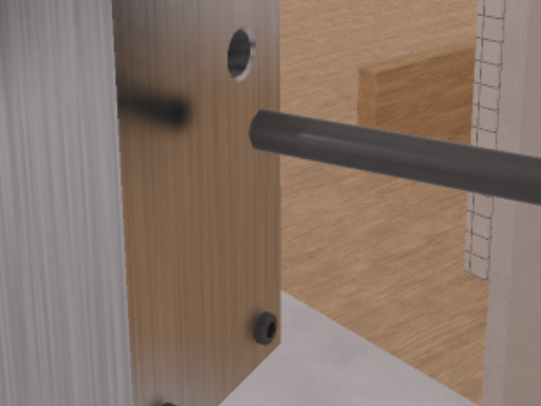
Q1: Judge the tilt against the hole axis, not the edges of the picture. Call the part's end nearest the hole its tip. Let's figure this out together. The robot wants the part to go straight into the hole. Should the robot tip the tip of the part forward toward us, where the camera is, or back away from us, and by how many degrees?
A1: Back away from us, 3 degrees.
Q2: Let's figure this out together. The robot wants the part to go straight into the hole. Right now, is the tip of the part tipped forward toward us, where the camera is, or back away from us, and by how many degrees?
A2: Forward toward us, 3 degrees.
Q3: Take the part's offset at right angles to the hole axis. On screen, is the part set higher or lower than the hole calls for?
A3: lower
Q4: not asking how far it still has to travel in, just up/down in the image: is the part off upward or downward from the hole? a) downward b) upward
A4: a
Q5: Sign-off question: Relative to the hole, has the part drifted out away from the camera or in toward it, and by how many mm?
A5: In toward the camera, 2.5 mm
